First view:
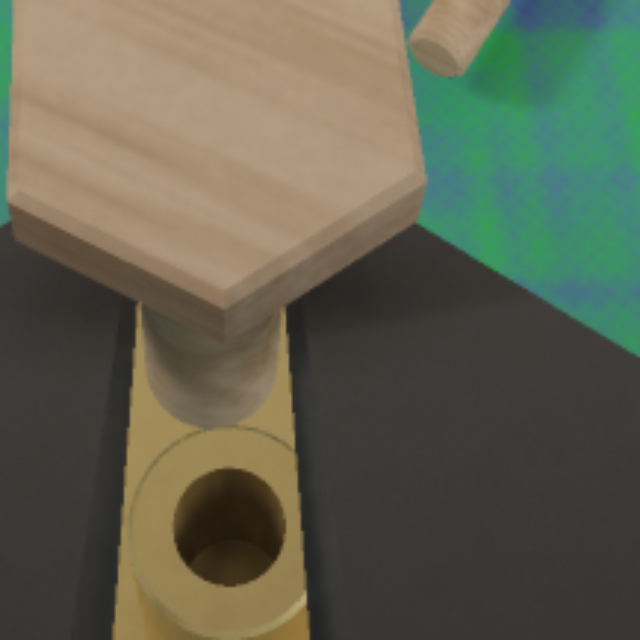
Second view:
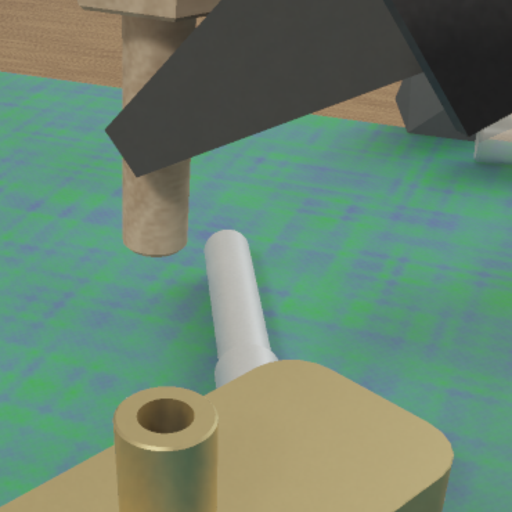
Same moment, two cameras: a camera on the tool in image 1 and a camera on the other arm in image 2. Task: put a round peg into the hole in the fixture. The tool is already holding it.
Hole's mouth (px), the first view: (229, 525)
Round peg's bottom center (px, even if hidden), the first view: (211, 365)
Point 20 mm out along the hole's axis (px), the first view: (222, 418)
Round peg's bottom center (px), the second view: (155, 244)
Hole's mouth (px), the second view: (165, 415)
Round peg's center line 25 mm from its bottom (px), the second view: (158, 35)
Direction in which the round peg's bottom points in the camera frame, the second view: [-0.03, 0.80, 0.60]
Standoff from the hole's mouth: 2.7 cm
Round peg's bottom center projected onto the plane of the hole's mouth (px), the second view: (160, 416)
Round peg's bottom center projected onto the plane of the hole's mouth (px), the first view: (221, 517)
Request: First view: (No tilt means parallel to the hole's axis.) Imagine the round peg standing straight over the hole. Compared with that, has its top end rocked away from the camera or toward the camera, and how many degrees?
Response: Toward the camera, 2 degrees.
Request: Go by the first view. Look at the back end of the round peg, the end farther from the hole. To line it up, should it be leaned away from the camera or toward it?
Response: Away
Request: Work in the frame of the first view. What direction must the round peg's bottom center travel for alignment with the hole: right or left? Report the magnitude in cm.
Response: 0.0 cm
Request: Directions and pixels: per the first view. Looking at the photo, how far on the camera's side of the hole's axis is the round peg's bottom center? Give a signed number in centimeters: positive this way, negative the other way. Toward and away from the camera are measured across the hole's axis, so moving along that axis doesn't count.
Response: -0.1
